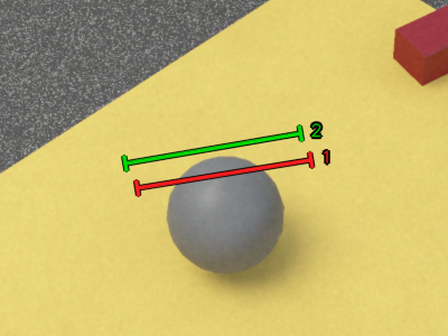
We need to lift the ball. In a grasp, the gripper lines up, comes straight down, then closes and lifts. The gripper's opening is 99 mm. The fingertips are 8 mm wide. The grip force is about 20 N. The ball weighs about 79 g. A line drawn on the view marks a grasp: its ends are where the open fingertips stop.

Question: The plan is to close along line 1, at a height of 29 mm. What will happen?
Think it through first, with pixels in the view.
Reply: Open fingertips: (137, 188) and (310, 159)
Way in: clear.
The fingers overlap it by 19 mm from their tips.
They meet a corner or a slope.
That's too steep for friction to hold.
Answer: It slips out as the fingers close.
